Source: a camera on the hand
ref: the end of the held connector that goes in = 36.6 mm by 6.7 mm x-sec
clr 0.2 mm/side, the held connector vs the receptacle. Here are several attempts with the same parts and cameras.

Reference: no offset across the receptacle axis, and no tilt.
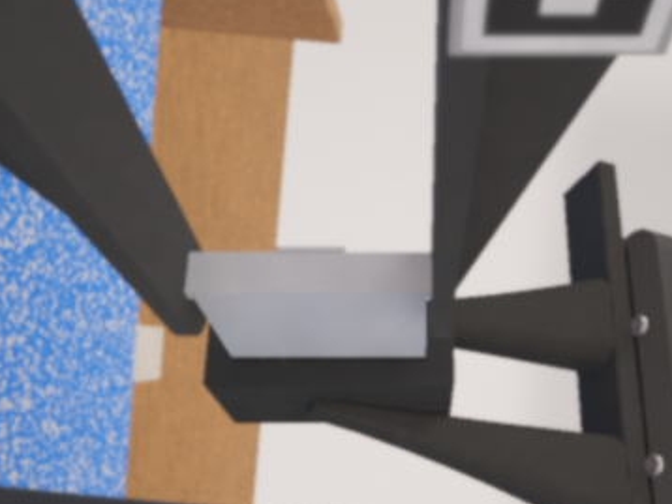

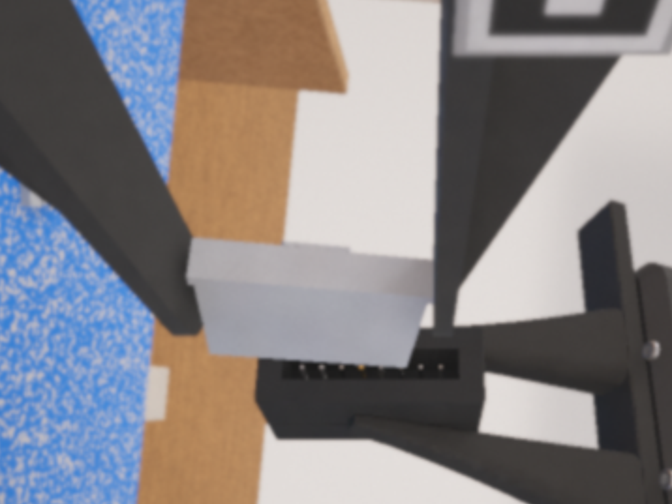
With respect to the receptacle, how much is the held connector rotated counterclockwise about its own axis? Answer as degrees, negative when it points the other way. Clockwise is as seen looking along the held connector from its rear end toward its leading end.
0.0
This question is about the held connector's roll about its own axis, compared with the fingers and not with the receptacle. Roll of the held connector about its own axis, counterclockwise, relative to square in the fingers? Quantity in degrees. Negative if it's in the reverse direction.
0.0

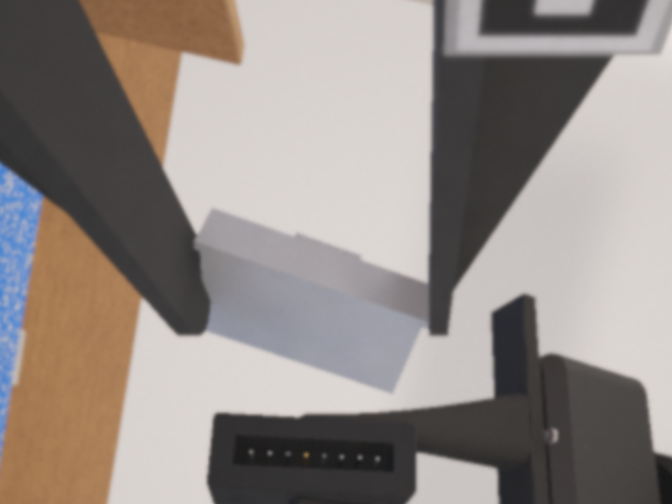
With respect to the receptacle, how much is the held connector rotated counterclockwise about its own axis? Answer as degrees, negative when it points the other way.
-15.8
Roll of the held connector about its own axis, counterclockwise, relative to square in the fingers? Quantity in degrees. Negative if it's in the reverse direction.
-14.5

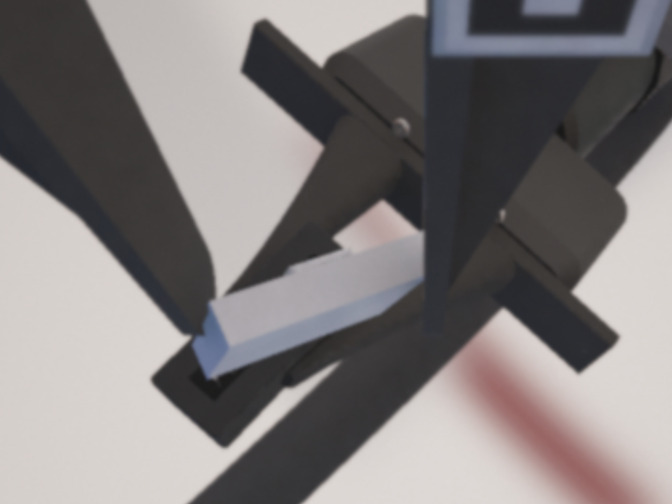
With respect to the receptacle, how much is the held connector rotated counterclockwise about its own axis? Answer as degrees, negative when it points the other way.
-23.0
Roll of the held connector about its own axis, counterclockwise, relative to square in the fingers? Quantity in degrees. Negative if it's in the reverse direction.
+26.5

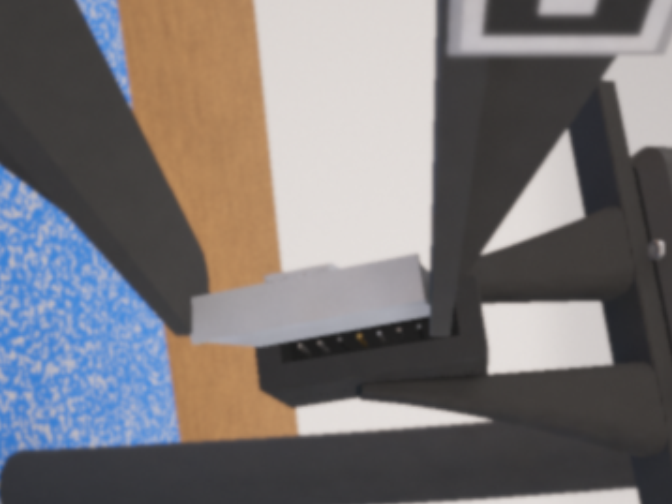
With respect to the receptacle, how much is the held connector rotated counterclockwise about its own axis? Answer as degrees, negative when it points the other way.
+0.1
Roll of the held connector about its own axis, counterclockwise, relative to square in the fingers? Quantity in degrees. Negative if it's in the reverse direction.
+9.6

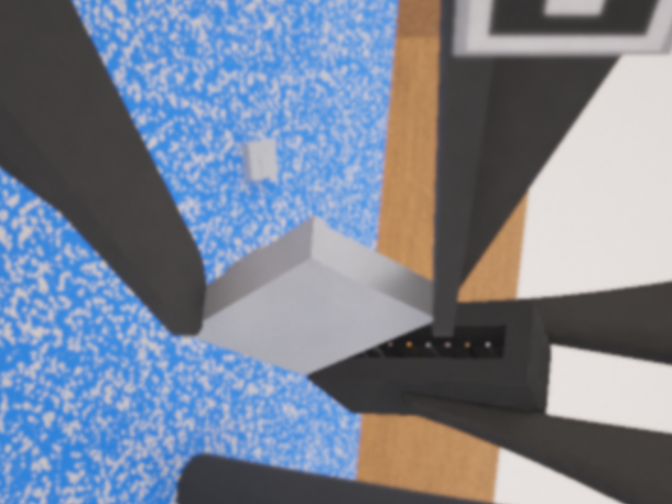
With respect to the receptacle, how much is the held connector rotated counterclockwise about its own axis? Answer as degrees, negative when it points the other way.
+7.8
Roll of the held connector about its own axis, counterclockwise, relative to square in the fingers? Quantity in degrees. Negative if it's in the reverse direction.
-0.7

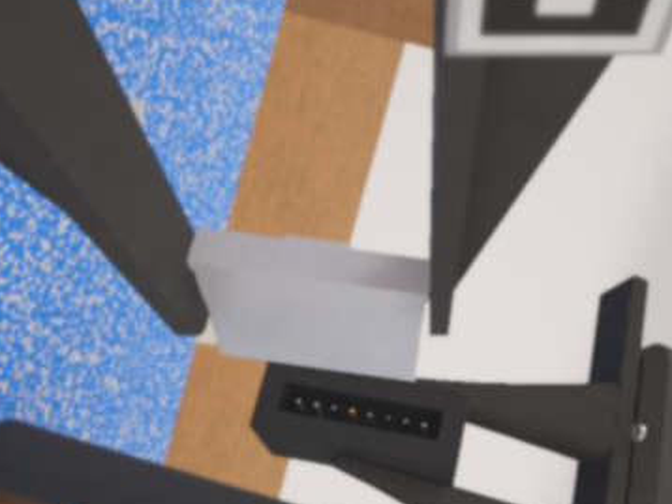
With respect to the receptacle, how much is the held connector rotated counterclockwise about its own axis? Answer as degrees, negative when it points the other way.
+3.6
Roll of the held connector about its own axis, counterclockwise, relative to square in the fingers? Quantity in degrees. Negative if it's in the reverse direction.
-7.3

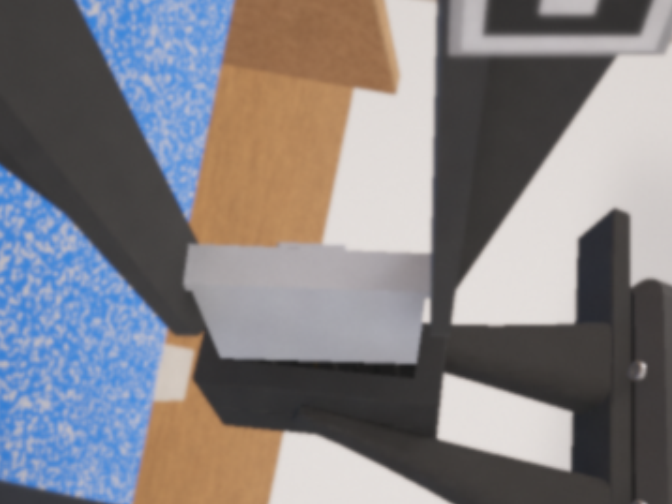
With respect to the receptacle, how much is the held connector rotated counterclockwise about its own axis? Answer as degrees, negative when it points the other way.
+6.2
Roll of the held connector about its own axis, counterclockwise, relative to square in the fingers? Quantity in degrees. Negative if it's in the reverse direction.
0.0
